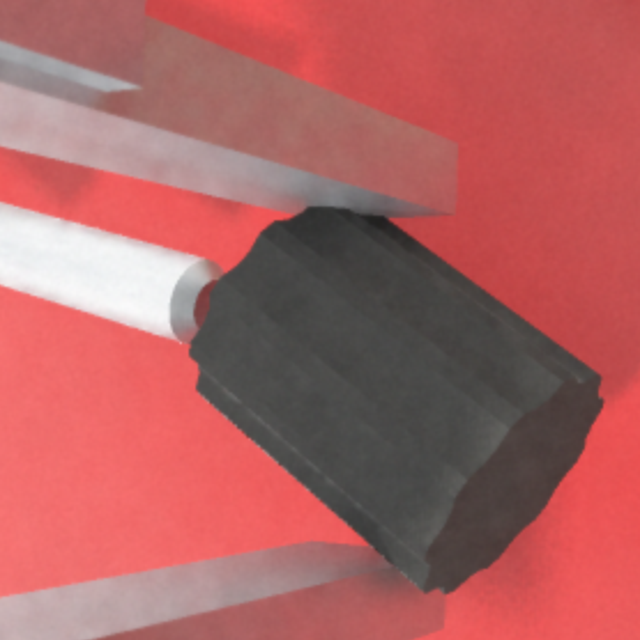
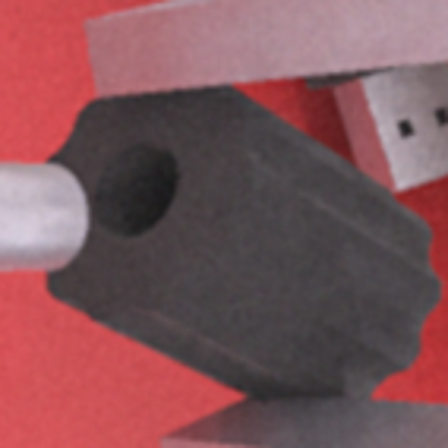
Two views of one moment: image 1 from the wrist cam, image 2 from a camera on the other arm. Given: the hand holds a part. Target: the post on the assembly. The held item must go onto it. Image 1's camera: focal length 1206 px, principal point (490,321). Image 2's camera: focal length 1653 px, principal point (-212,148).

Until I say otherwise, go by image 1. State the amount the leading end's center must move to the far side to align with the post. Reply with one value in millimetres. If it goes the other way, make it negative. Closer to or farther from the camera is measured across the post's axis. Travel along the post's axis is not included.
0.4
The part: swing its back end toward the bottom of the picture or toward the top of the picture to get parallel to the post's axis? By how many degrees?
19.9° up
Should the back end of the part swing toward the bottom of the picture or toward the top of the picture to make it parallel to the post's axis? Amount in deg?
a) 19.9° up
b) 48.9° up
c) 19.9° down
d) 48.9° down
a
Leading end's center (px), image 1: (289,302)
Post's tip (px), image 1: (212,306)
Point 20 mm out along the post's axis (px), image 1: (433,371)
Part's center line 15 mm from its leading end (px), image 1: (435,420)
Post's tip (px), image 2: (61,217)
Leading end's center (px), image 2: (135,189)
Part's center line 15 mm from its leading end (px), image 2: (265,264)
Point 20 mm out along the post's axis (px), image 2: (256,219)
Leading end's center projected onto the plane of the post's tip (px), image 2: (63,187)
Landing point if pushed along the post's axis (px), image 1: (216,281)
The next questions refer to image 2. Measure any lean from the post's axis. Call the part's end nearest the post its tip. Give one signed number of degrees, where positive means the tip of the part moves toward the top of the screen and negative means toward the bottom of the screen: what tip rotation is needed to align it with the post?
-20.1
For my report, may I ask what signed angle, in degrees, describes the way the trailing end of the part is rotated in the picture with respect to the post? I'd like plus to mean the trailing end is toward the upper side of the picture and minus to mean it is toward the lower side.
-20.1°
